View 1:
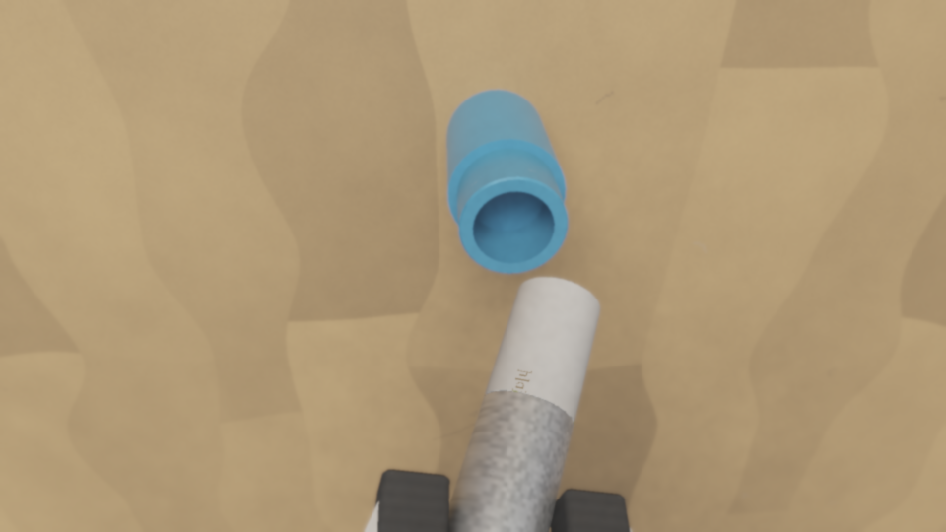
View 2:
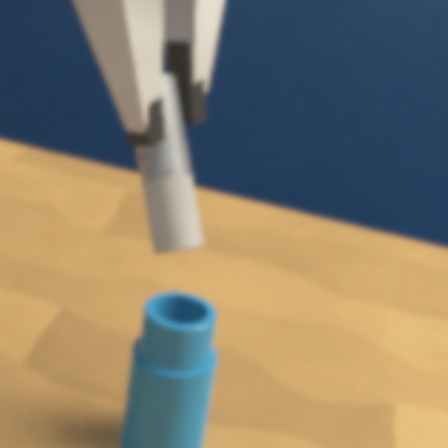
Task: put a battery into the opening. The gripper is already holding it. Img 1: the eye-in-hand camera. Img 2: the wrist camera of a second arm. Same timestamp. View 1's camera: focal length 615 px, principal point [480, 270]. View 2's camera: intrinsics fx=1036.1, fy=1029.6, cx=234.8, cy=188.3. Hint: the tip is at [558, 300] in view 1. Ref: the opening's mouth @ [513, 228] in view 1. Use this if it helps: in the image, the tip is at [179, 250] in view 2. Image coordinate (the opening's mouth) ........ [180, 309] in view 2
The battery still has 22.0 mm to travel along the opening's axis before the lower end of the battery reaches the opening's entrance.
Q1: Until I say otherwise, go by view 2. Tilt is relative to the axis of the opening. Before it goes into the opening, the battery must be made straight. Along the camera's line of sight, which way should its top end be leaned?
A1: Toward the camera

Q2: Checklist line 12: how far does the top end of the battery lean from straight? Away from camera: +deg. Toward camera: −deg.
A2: 26°

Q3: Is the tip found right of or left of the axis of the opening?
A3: Left

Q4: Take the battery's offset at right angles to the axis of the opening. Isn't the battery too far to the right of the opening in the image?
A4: No

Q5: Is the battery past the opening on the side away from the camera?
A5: No

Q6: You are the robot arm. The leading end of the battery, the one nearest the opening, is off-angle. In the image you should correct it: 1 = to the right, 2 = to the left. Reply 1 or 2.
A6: 2

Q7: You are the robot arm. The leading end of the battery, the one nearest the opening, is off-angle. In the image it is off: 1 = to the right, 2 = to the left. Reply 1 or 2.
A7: 1
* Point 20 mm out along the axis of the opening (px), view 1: [525, 285]
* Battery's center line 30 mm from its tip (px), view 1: [511, 470]
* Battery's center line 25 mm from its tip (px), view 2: [164, 164]
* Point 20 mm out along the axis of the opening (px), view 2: [189, 250]
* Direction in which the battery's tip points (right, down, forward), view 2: [0.17, 0.98, -0.03]
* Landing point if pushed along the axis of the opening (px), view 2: [169, 317]
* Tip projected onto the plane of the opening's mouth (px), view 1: [541, 235]

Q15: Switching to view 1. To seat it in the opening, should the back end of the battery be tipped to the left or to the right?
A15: right

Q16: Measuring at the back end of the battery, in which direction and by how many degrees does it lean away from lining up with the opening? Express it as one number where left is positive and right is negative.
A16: +25°

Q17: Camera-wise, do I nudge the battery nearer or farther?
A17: nearer

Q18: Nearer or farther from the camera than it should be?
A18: farther

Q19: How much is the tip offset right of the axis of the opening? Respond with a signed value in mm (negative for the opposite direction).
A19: 5

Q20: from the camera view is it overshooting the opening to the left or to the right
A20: to the right
